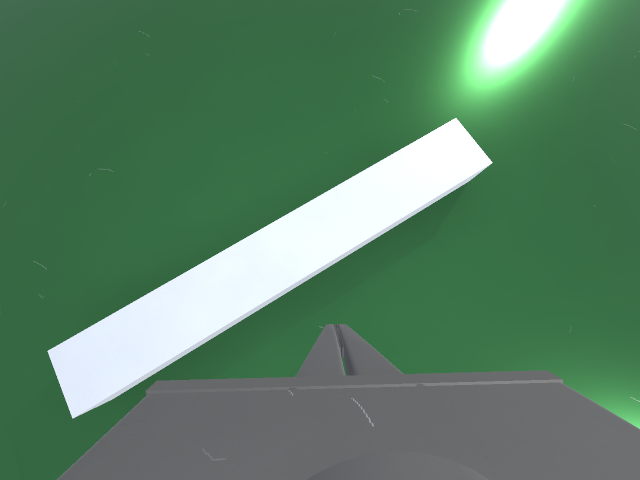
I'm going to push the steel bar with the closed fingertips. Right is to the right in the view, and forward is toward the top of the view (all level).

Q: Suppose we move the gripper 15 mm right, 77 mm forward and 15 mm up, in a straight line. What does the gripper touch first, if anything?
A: The steel bar

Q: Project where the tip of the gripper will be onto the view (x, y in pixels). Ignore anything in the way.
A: (361, 189)

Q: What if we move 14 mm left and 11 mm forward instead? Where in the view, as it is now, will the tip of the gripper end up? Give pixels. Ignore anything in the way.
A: (311, 306)

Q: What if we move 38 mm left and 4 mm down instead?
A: (269, 327)

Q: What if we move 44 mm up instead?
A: (343, 338)

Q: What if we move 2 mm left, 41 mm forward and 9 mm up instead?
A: (333, 253)

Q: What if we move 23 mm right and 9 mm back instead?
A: (378, 344)

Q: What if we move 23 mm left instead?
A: (295, 327)
